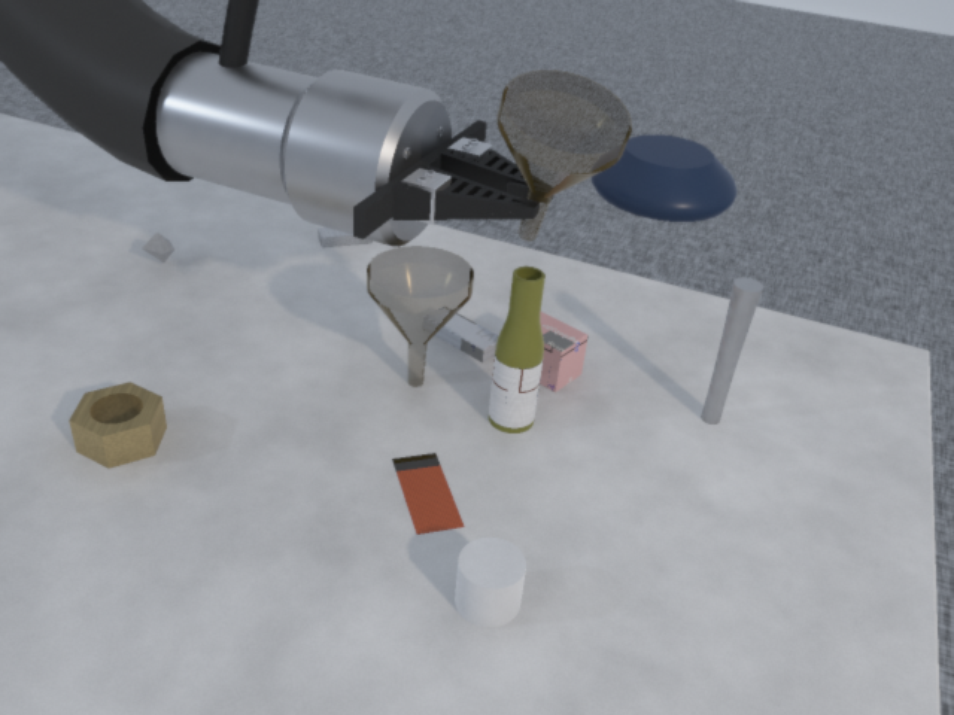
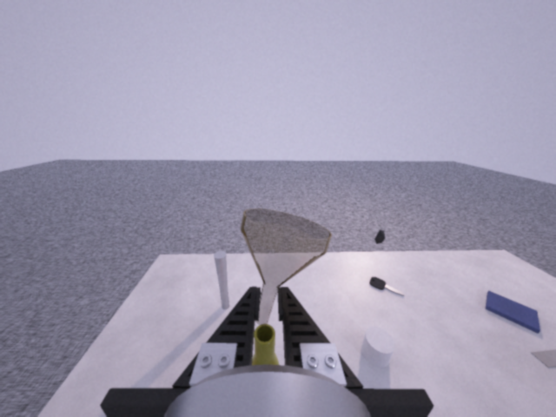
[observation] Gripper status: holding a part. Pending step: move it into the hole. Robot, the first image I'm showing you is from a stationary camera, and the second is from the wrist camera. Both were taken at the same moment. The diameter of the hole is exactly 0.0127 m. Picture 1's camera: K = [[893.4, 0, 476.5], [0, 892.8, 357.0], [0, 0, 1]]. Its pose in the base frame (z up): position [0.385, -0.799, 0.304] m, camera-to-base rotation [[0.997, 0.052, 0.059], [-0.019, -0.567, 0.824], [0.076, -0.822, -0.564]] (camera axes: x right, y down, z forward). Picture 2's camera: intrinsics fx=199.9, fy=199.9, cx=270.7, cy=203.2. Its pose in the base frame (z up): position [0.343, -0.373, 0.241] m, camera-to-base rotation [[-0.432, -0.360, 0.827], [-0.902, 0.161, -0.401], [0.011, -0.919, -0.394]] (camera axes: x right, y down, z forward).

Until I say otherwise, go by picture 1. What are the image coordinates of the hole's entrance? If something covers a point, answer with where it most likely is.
[529, 273]
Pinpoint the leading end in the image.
[527, 234]
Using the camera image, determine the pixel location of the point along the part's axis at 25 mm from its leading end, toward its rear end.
[539, 195]
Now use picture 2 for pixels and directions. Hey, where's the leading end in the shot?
[261, 320]
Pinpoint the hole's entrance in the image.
[264, 333]
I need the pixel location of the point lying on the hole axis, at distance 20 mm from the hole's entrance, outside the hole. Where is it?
[264, 314]
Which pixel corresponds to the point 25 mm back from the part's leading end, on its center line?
[269, 288]
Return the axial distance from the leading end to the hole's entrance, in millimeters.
19.5
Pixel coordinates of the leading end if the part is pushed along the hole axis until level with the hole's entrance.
[261, 339]
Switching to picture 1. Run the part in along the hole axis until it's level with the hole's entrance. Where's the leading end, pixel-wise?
[522, 269]
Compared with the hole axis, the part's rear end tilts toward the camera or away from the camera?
Toward
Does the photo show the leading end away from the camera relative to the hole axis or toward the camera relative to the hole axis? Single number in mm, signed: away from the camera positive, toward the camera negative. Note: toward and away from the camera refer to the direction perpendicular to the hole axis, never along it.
+3.2
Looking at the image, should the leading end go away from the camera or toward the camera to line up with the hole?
Toward
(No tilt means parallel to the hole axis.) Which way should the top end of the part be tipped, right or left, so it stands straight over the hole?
It should be tipped left.
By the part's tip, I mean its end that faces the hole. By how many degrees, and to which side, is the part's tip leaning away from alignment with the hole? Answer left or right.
8 degrees, left
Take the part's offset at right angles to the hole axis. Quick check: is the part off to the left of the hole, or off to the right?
It's off to the left.
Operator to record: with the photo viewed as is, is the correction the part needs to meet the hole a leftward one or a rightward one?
Rightward
